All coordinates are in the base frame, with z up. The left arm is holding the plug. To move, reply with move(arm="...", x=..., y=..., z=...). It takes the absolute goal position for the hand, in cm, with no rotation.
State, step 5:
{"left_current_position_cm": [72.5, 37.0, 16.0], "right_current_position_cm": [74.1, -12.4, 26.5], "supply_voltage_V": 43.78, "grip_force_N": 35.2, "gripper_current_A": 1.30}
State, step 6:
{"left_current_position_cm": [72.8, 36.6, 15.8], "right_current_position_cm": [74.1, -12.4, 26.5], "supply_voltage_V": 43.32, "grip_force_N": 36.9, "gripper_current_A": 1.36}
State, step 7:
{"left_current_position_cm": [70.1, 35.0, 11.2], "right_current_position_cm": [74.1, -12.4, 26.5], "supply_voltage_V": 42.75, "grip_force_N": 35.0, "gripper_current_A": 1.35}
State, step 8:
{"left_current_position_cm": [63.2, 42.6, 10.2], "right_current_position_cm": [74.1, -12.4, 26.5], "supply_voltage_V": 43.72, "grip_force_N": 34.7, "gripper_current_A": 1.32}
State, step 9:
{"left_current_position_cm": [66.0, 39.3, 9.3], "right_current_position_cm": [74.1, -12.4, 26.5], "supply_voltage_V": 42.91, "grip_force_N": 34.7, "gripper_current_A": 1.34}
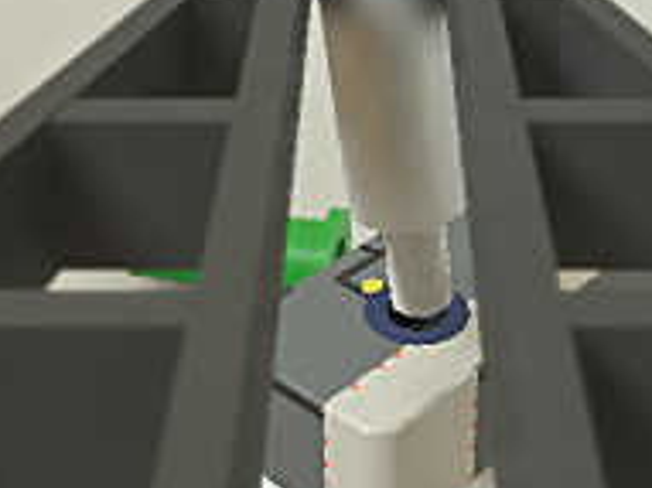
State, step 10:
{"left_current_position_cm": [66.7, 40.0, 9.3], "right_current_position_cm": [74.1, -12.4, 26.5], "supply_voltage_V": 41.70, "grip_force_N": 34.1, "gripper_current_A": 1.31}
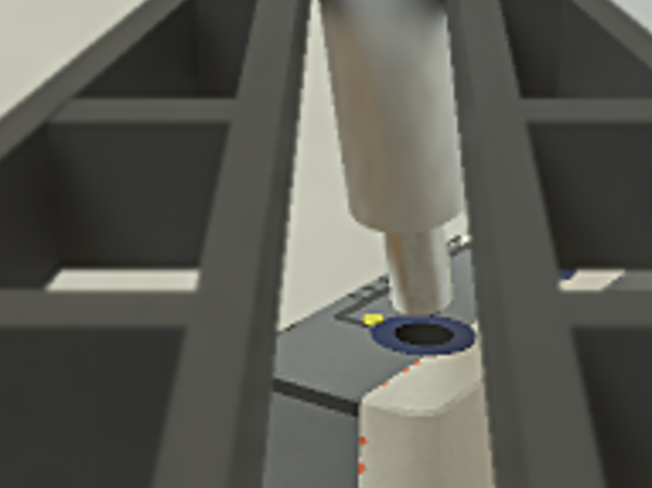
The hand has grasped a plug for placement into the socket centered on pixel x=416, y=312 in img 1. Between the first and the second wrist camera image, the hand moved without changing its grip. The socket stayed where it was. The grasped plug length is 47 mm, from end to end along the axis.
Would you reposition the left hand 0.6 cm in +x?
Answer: move(arm="left", x=67.3, y=40.0, z=9.3)

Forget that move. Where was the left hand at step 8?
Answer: [63.2, 42.6, 10.2]
